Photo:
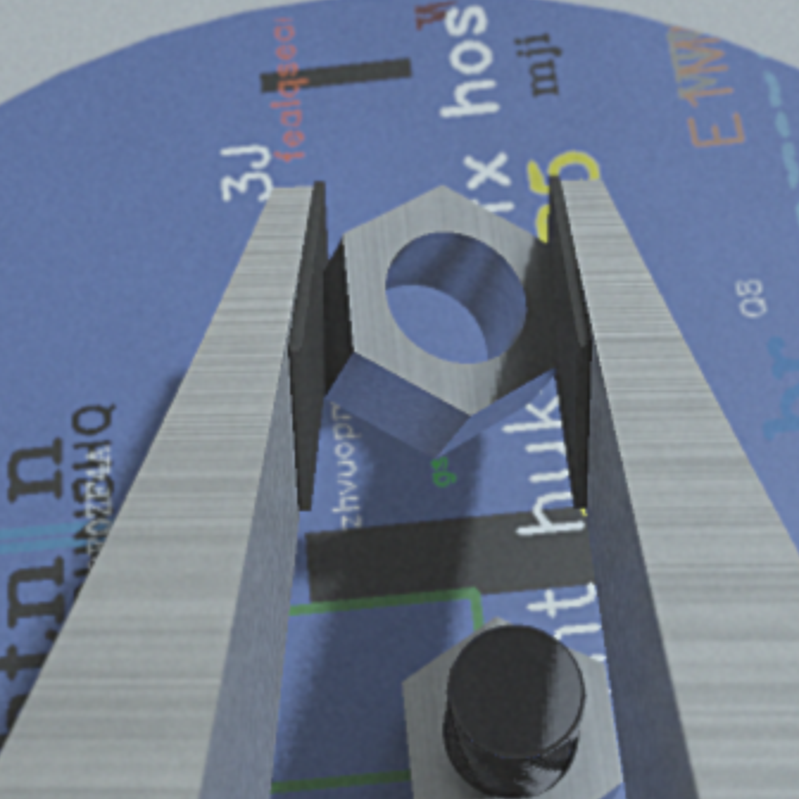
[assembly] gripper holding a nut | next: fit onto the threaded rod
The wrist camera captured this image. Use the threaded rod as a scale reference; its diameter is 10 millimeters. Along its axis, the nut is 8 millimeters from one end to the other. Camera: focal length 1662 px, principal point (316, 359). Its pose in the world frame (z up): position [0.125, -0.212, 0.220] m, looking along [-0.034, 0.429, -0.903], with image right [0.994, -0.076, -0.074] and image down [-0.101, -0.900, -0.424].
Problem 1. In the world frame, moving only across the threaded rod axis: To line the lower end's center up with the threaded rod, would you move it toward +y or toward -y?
-y
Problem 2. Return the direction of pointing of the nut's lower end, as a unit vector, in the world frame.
[-0.31, 0.02, -0.95]
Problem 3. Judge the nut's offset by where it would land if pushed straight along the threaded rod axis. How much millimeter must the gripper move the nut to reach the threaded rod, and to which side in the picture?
7.5 mm to the right
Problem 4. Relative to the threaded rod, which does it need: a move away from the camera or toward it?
toward
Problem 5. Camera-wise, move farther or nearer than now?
Nearer
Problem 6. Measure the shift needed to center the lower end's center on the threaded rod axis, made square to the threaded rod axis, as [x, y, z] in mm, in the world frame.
[4.0, -26.1, 0.0]
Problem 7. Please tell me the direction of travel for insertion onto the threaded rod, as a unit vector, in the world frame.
[0.00, 0.00, -1.00]
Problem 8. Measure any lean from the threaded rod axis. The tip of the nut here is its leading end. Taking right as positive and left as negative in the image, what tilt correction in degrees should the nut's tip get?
18°
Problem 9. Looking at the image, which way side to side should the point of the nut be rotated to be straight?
Right
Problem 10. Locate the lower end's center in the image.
(421, 347)
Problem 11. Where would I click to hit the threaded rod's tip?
(516, 689)
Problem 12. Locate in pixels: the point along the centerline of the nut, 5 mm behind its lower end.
(441, 318)
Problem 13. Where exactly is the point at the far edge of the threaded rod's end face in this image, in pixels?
(517, 623)
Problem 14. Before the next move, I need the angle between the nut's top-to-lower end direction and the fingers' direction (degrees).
56
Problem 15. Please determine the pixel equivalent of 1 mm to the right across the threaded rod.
14.3
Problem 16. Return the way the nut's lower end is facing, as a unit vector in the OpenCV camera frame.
[-0.24, 0.42, 0.87]
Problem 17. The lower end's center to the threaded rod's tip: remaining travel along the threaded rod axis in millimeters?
Can't tell exactly when looking along the axis: about 0 to 6 mm. A side view would settle it.
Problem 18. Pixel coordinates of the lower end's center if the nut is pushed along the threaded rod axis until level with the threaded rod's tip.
(421, 361)
